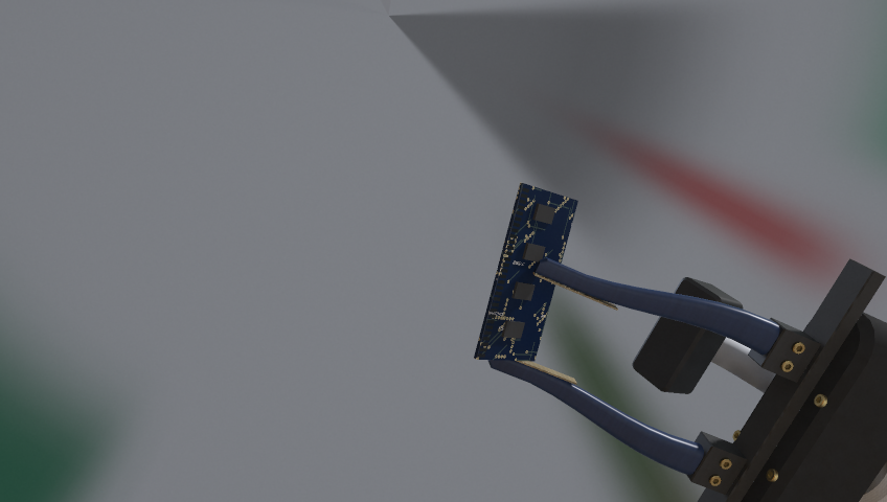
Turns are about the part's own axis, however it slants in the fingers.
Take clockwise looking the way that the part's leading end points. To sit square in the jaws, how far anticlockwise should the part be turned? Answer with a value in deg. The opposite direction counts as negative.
14.7
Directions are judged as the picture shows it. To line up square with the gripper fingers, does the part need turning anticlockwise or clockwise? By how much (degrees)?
14.7° clockwise
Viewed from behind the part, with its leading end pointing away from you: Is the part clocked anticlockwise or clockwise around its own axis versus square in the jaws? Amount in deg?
14.7° clockwise
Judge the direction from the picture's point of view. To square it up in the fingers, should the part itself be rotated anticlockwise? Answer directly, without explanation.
No
